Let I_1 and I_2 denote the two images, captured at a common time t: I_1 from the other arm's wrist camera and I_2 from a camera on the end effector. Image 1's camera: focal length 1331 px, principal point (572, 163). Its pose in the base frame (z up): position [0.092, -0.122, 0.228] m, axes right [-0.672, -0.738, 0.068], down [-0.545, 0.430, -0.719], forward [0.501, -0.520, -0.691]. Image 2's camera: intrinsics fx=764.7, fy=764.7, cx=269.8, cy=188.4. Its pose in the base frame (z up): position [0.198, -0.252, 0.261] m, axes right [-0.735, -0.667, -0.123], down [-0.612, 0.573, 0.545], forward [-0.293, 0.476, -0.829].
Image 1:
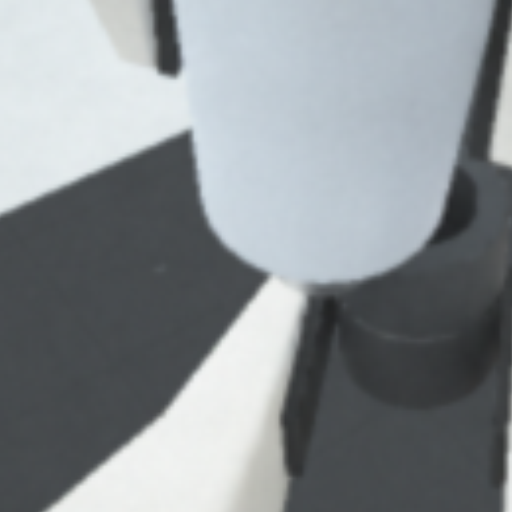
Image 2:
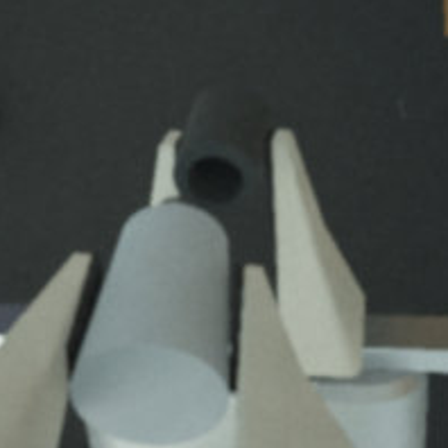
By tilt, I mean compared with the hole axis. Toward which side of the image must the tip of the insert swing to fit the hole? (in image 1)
Right
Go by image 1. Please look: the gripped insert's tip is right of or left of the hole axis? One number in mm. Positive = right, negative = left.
-9.2
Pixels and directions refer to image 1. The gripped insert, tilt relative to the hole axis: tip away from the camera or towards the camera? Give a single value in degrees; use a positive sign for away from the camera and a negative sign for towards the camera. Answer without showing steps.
1
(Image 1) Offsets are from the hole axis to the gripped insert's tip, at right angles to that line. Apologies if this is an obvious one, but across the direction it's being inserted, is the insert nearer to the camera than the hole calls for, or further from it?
nearer
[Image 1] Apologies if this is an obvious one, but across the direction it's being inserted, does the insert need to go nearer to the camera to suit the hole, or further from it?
further
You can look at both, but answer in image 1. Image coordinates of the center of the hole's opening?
(420, 199)
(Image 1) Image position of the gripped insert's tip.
(321, 254)
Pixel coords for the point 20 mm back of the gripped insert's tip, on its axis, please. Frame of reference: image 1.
(330, 100)
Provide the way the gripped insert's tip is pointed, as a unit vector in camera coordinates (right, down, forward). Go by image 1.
[-0.17, 0.66, 0.73]
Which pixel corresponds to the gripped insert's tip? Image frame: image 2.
(180, 214)
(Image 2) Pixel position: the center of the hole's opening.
(215, 180)
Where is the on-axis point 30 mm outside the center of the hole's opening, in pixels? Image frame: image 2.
(185, 288)
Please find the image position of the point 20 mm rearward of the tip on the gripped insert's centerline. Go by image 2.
(168, 283)
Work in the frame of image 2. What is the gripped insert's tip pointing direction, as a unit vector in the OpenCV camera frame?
[0.01, -0.60, 0.80]
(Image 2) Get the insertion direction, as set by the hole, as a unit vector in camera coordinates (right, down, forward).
[0.10, -0.60, 0.80]
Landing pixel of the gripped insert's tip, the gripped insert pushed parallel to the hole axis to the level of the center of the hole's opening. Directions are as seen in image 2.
(180, 212)
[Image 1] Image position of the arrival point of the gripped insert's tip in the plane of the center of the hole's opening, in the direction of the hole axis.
(321, 258)
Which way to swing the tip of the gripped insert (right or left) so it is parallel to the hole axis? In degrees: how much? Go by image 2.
5° right
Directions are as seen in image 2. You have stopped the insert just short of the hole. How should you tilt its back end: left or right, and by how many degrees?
Left, 5°
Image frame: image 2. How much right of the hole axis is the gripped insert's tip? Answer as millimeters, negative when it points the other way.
-4.8
